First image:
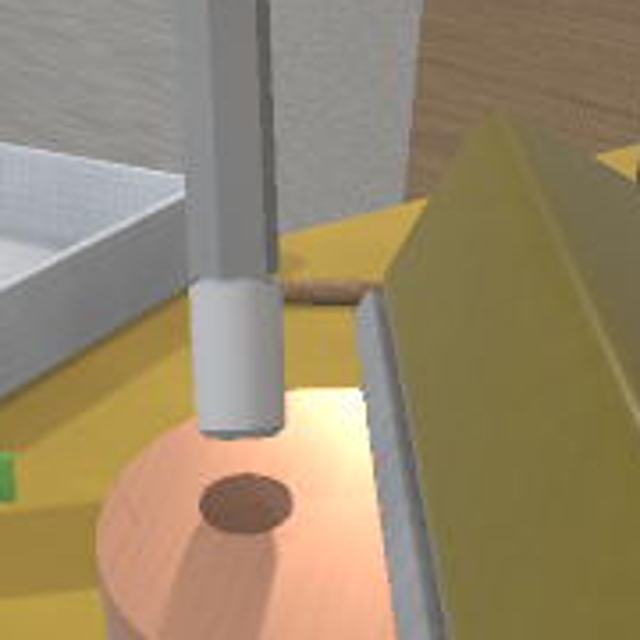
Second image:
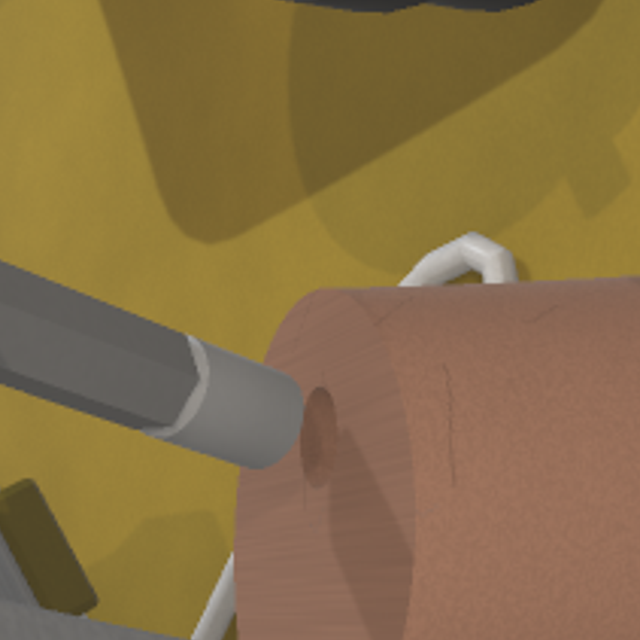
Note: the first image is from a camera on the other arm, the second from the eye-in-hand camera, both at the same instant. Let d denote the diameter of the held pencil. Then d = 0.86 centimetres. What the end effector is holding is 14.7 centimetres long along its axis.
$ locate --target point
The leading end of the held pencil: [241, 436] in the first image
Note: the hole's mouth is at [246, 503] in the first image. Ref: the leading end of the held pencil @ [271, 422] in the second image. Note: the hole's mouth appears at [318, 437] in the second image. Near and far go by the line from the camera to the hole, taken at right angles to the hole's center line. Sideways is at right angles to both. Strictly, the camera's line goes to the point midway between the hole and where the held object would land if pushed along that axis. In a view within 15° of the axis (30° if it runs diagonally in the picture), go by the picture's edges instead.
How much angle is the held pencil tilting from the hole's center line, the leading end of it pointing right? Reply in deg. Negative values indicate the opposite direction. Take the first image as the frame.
0

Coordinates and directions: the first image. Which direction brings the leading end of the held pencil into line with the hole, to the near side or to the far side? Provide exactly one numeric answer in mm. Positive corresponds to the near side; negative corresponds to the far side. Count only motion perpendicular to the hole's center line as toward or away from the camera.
3

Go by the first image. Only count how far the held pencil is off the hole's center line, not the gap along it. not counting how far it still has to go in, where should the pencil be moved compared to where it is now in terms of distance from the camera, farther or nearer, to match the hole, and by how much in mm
nearer, 3 mm

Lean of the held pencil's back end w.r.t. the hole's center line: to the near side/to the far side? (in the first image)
far side

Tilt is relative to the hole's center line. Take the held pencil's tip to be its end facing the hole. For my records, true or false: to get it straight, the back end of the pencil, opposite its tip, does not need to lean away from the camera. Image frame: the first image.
True
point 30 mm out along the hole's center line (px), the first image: [236, 227]
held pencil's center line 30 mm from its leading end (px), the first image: [227, 103]
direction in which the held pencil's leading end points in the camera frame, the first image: [0.04, 0.98, 0.21]
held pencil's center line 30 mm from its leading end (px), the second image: [23, 332]
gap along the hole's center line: 6 mm
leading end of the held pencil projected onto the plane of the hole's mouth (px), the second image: [330, 420]
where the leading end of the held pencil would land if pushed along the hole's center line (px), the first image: [243, 482]

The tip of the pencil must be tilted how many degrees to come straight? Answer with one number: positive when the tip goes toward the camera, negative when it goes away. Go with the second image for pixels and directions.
+31°

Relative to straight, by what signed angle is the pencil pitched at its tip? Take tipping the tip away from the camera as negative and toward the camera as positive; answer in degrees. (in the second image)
-31°
